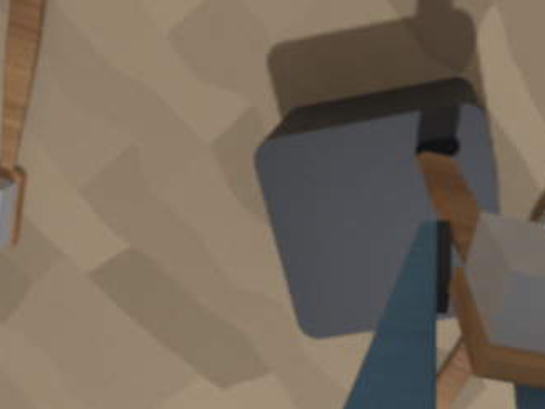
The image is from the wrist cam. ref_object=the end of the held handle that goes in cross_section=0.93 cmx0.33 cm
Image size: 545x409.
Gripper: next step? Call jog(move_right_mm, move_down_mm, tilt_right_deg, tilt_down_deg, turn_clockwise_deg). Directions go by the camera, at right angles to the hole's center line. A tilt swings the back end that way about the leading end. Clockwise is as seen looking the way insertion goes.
jog(0.7, -1.8, -5, 1, -24)
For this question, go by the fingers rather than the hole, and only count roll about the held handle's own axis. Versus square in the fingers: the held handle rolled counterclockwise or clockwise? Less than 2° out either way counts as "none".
clockwise
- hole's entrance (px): (437, 148)
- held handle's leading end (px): (434, 157)
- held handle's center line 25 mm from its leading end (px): (446, 186)
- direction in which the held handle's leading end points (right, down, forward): [-0.06, -0.35, 0.94]
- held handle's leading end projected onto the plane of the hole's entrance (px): (434, 155)
